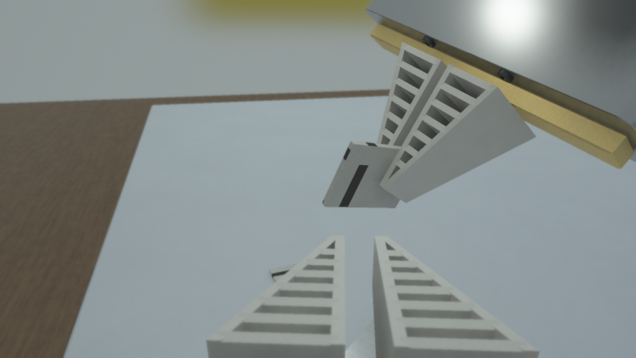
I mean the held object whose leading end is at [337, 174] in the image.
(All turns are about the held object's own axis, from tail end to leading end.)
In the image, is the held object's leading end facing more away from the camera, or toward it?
toward
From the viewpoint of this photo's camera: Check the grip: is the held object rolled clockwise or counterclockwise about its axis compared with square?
clockwise
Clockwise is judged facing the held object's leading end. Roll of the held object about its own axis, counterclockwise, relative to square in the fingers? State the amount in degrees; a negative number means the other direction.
-6
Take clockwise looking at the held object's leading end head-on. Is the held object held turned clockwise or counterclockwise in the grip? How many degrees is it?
6 degrees clockwise
